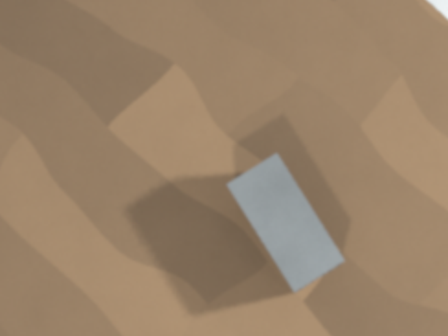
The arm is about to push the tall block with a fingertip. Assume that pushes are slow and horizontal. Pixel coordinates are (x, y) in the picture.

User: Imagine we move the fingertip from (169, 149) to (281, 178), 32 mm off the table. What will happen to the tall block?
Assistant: It slides, and turns clockwise by about 25° (seen from above).
